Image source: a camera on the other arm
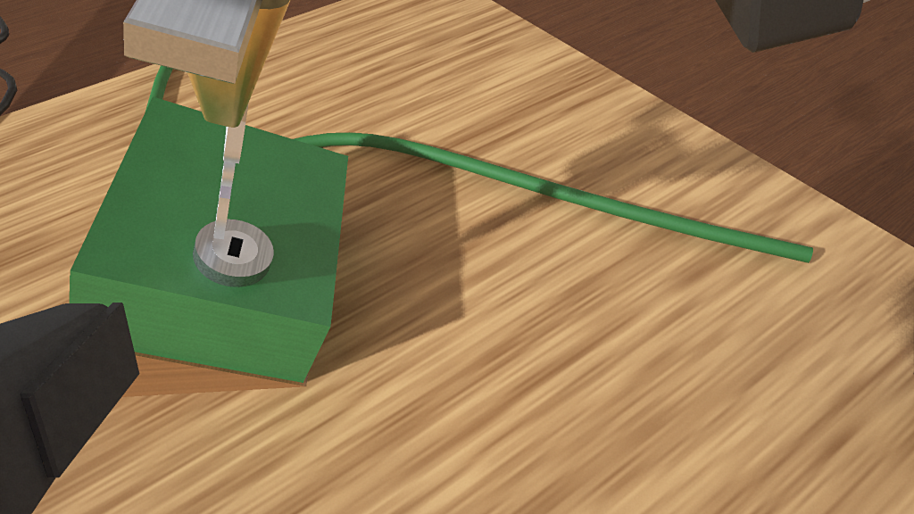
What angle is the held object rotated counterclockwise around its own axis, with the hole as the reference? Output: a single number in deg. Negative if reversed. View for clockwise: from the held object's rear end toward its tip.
6

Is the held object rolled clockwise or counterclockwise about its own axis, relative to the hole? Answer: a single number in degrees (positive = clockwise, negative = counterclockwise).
-6

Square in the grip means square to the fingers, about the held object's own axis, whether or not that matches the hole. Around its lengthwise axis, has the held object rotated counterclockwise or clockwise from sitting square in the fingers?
counterclockwise

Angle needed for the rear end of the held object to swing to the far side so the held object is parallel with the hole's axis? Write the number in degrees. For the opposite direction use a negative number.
-11

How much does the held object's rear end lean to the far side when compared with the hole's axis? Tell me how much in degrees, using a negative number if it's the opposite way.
11
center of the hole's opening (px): (235, 247)
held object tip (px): (218, 236)
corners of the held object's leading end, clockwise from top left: (214, 234), (224, 235), (223, 239), (213, 238)
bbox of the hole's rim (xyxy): [227, 236, 243, 257]
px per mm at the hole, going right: 3.6
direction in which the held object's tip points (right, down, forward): [-0.31, 0.79, 0.53]
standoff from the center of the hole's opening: 0.002 m
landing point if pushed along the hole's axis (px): (217, 242)
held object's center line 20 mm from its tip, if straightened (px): (231, 187)
